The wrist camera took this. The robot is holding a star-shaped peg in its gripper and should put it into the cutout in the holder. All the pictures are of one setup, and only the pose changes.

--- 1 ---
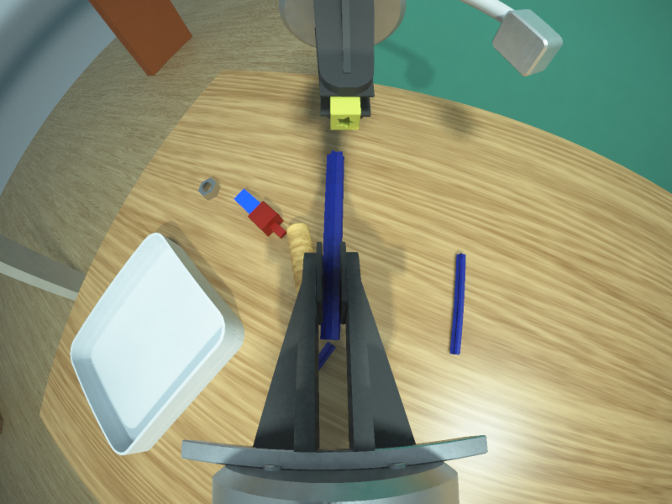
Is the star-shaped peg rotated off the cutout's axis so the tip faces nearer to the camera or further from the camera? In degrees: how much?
0 degrees

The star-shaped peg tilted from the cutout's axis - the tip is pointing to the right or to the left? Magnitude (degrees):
2 degrees right

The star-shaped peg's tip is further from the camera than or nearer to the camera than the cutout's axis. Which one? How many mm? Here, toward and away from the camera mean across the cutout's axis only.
10.7 mm further

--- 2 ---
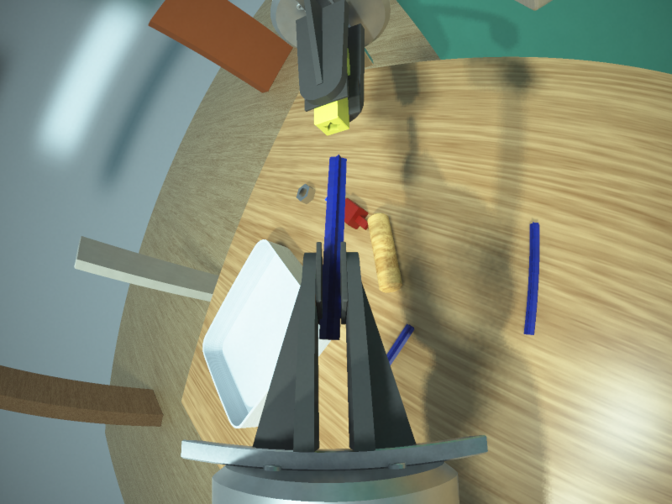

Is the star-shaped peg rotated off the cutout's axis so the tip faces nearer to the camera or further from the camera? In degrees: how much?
7 degrees further

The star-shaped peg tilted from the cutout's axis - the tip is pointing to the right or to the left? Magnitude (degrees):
4 degrees right

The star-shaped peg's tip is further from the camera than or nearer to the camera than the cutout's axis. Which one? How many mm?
1.3 mm further

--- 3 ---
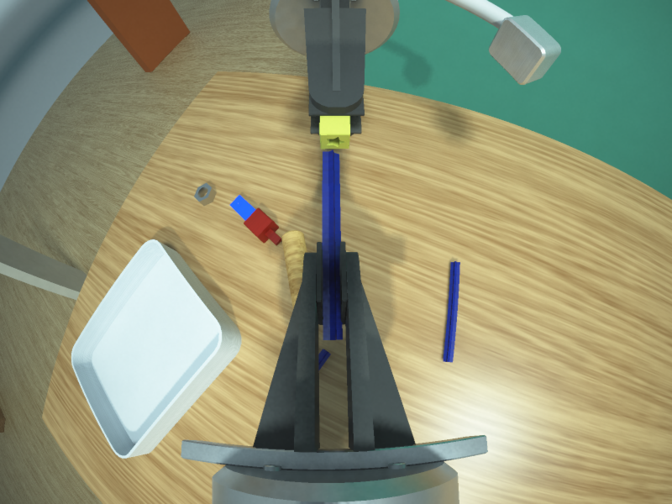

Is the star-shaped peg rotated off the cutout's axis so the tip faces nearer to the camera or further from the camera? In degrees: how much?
1 degree further

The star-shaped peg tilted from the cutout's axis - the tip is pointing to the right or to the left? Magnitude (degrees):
0 degrees

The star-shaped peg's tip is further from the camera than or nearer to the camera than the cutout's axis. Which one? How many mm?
7.9 mm further

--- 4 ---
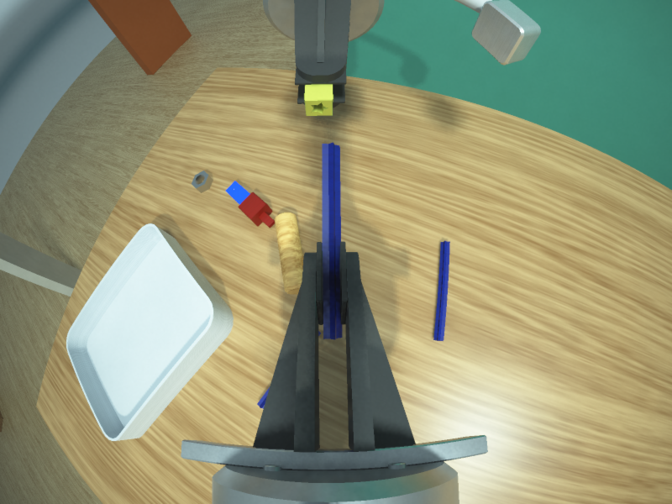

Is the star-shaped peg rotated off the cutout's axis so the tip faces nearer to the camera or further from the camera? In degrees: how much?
10 degrees nearer

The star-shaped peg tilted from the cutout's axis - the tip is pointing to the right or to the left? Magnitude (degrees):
0 degrees

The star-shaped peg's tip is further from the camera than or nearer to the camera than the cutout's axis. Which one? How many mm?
0.5 mm nearer

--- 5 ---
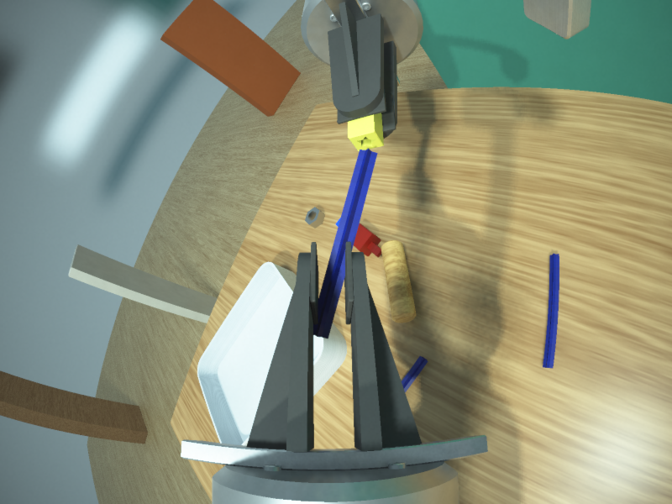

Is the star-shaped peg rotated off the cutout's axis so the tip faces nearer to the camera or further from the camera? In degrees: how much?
8 degrees nearer

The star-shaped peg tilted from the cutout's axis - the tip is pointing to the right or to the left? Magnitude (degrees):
15 degrees right

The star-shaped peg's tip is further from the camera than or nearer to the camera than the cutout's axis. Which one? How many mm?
1.9 mm nearer

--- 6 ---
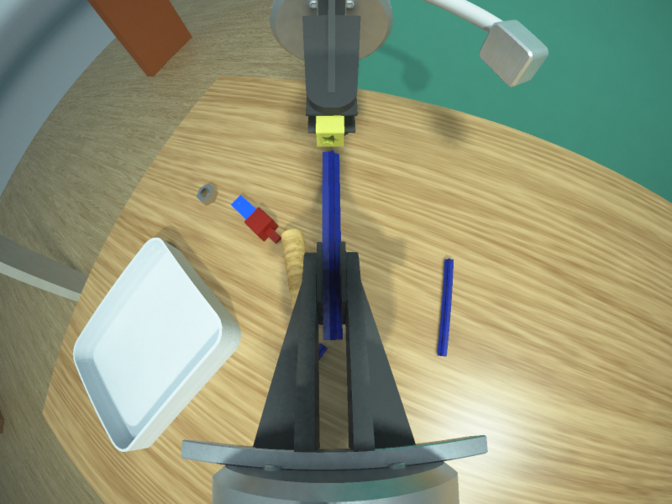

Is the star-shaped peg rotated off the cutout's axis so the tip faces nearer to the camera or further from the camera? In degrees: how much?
0 degrees

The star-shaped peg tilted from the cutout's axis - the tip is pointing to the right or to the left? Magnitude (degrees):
0 degrees

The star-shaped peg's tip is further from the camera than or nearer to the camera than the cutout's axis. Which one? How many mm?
0.0 mm

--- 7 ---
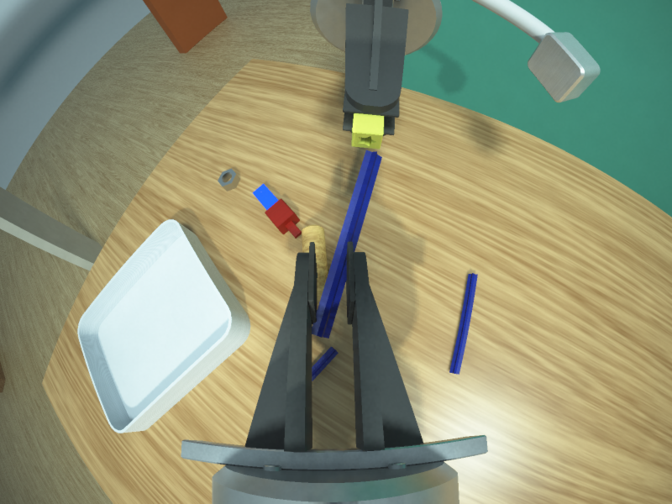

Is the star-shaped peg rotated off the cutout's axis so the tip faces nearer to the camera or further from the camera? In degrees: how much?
2 degrees nearer

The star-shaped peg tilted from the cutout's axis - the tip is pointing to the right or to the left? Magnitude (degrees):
11 degrees right

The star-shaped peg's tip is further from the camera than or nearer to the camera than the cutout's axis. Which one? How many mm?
7.0 mm further

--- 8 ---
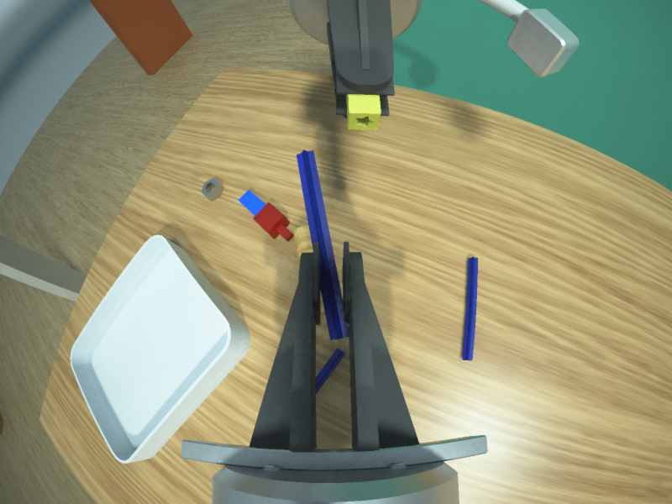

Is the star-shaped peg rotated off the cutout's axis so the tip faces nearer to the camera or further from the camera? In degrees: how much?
3 degrees nearer

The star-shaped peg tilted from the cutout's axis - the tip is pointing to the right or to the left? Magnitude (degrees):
10 degrees left

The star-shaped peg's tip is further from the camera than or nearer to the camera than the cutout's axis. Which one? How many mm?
15.2 mm further
